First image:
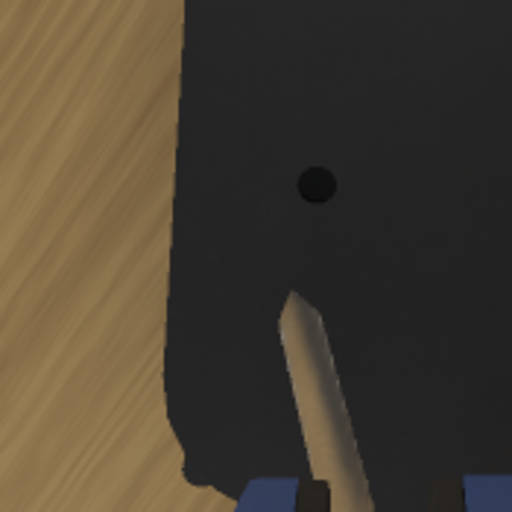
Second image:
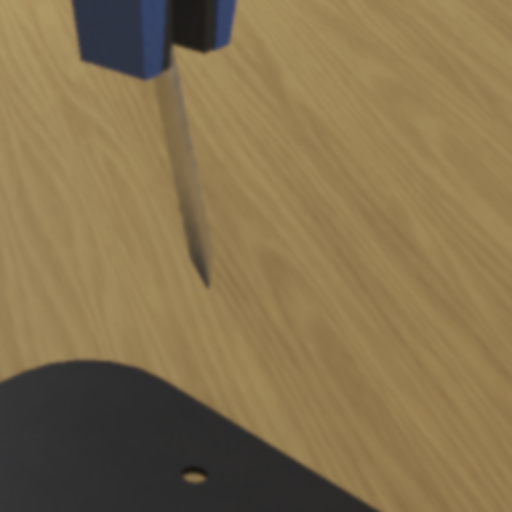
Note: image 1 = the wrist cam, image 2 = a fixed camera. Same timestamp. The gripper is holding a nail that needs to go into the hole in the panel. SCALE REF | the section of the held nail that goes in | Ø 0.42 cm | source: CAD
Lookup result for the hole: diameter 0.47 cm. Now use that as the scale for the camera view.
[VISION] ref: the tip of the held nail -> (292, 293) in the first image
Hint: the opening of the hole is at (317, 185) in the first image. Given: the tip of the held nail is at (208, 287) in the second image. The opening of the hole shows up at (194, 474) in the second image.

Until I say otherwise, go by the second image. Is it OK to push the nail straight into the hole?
Not yet. Swing the nail's tail end 11.9° right and 2.9° farther from the camera, pivoting on its tip. Shift the nail 0.9 mm left. Then push it straight in.
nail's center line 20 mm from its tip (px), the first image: (319, 397)
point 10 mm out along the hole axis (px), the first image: (313, 211)
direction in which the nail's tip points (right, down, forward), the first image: [-0.16, -0.49, 0.86]
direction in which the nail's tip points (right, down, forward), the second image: [0.24, 0.84, 0.49]
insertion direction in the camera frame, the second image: [0.02, 0.88, 0.48]
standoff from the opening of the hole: 37.8 mm
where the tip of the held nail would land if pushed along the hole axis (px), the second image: (199, 472)
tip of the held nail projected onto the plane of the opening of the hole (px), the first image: (309, 182)
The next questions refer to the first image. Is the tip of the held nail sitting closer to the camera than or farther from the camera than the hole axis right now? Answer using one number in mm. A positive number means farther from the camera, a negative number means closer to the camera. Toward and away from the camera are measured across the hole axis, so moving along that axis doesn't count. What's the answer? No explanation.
-0.3
